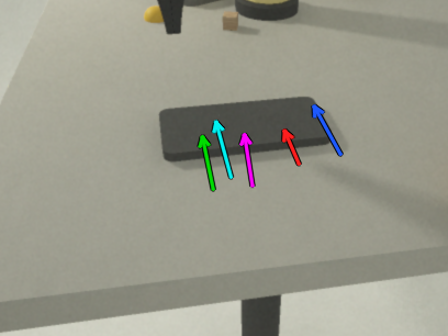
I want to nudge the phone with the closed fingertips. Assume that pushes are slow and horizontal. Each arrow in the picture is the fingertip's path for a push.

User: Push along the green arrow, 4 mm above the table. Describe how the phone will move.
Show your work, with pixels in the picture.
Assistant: The push goes from (213, 189) to (202, 137).
In the picture, it goes mostly up.
The center of mass is at (244, 126).
The push's line passes left of the center of mass.
Pushing up, left of the center of mass, turns it clockwise.
Answer: It slides, and turns clockwise by about 15° (seen from above).
